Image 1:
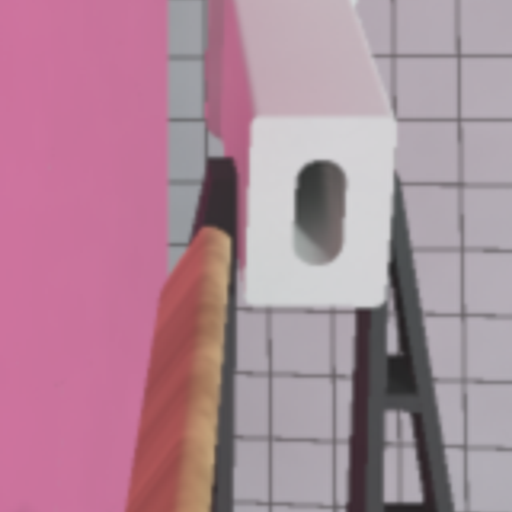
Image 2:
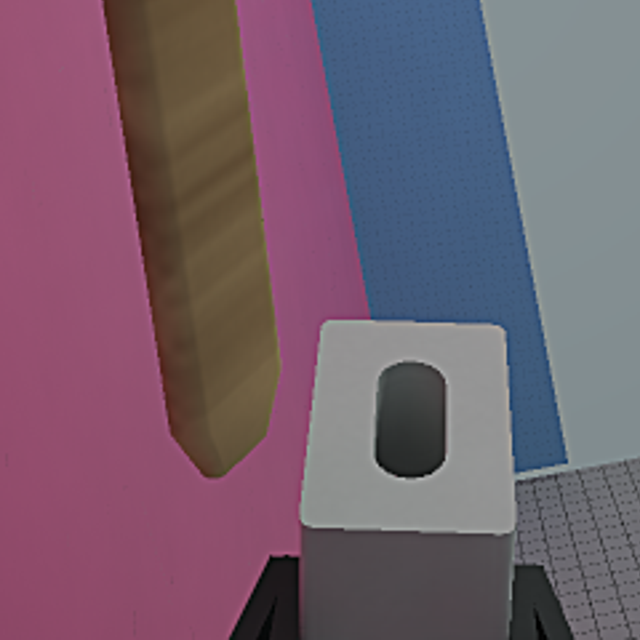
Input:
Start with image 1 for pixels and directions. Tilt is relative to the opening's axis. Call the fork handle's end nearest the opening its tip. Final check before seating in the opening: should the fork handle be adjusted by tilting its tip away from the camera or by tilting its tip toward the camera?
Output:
It should be adjusted by tilting its tip 5° toward the camera.
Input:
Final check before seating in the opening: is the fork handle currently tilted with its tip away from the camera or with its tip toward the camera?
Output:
It is tilted with its tip 5° away from the camera.
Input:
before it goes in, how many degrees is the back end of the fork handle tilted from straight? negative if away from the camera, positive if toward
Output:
+5°
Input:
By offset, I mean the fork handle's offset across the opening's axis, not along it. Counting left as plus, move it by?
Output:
-11.2 mm
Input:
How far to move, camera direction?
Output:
1.8 mm toward the camera.
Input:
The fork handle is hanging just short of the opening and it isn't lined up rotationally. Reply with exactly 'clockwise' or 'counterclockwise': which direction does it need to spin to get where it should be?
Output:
counterclockwise
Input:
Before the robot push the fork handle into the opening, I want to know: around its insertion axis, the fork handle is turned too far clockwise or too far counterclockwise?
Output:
Too far clockwise
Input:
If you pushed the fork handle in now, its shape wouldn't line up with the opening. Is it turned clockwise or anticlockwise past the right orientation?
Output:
It's turned clockwise past it.
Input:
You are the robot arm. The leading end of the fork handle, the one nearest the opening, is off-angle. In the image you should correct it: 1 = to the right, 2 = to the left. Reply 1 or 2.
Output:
2
